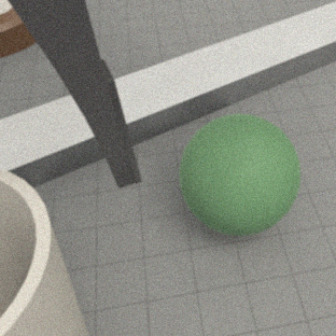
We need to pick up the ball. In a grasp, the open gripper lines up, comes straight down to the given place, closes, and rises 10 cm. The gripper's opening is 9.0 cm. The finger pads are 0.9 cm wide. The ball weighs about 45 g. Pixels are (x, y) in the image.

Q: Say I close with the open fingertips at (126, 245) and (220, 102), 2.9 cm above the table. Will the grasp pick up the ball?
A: No.
